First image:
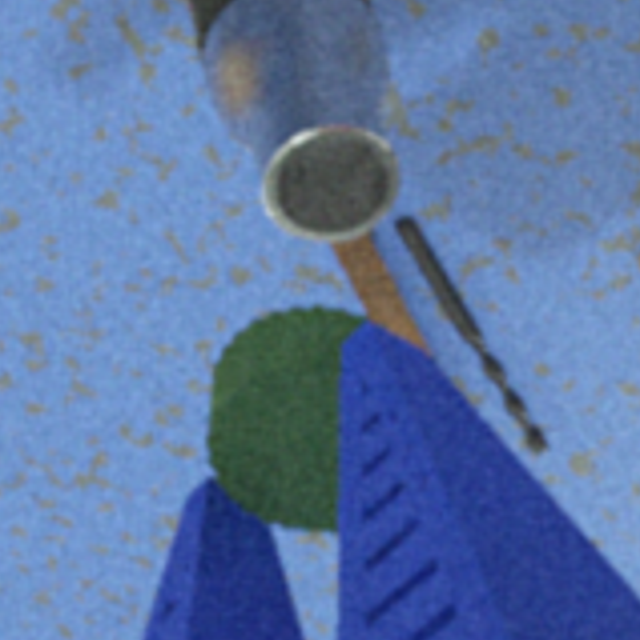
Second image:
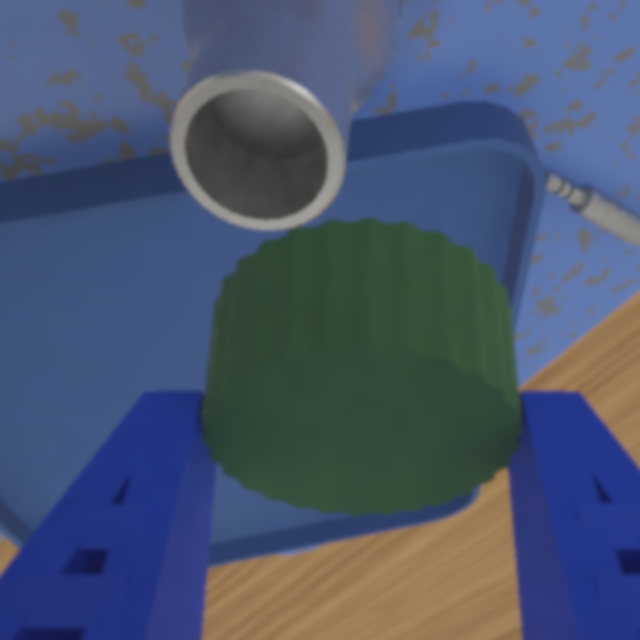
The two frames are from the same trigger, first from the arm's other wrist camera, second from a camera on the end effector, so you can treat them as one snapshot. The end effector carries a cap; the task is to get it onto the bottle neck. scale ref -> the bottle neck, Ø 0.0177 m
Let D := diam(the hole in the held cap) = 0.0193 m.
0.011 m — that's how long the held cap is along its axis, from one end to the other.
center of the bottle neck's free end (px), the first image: (332, 187)
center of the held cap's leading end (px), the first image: (314, 389)
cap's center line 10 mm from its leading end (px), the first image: (315, 446)
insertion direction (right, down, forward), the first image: [-0.03, -0.50, 0.86]
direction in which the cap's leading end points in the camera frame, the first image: [0.12, -0.47, 0.87]
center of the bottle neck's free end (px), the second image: (256, 158)
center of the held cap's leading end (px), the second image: (362, 328)
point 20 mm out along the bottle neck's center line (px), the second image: (225, 290)
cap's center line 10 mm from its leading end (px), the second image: (361, 433)
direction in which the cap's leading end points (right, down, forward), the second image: [0.00, -0.88, 0.47]
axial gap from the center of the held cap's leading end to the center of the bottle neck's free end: 25.7 mm
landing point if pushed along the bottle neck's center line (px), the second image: (378, 148)
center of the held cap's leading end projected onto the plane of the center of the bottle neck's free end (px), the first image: (283, 259)
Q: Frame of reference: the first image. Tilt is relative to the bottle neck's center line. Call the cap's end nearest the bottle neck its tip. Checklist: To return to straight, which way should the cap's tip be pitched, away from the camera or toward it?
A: The tip should be pitched 5° toward the camera.
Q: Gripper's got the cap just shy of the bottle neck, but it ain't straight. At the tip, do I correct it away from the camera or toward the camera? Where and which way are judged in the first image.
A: Toward
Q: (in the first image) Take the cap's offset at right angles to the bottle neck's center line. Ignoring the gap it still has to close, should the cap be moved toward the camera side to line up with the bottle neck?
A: Yes
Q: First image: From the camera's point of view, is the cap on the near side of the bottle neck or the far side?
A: The far side.
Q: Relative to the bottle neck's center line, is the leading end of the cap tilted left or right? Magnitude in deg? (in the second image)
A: 5 degrees left
